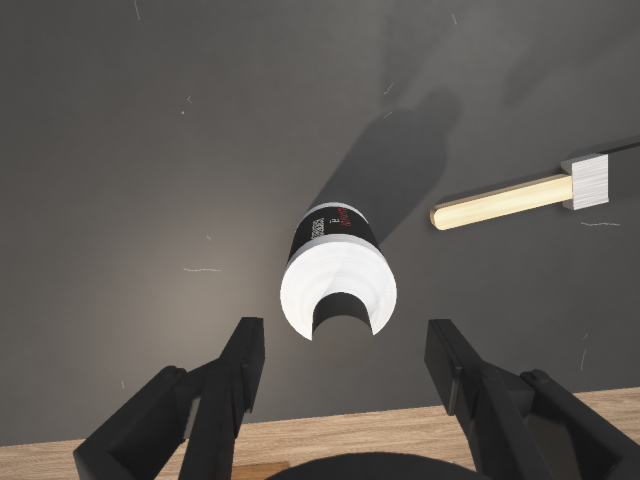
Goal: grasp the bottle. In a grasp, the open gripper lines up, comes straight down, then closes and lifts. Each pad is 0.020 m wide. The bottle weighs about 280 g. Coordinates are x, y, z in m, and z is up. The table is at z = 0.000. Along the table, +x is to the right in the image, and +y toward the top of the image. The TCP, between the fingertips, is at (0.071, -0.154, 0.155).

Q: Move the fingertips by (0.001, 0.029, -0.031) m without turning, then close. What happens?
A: The fingers miss it, and close on air.

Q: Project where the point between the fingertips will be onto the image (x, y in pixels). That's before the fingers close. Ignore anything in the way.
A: (344, 249)

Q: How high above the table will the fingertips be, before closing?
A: 0.124 m

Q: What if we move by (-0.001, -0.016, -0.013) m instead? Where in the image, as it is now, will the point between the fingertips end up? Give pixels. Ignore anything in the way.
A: (340, 351)

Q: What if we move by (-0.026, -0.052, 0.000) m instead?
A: (286, 436)
